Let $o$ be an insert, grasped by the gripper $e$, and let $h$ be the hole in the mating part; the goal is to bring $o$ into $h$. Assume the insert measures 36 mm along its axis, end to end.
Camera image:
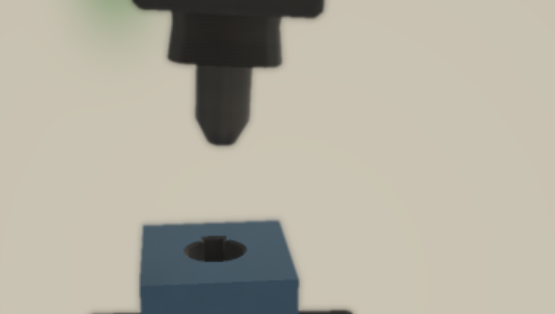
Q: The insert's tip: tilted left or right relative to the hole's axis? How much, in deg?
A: 3.2° left

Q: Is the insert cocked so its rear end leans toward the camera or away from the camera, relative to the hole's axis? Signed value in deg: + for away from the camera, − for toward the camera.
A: -9.3

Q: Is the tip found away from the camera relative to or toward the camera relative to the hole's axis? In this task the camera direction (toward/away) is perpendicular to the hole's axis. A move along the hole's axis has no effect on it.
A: Toward

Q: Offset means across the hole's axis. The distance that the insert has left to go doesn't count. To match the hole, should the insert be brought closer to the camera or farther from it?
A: Farther

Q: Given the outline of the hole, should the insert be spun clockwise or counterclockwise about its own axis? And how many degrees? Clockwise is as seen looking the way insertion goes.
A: 3.0° counterclockwise

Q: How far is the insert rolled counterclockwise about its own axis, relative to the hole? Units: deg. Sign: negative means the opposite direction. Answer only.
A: -3.0

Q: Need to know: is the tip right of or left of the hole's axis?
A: Right

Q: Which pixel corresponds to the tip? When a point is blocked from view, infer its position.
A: (221, 140)

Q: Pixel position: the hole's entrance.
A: (215, 250)

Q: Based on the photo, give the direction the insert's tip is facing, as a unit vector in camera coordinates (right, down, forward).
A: [-0.07, 0.84, 0.54]

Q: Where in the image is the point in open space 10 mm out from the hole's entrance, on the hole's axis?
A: (212, 151)

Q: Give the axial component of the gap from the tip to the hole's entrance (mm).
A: 12.0

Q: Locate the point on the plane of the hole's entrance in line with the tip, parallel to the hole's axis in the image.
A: (224, 262)
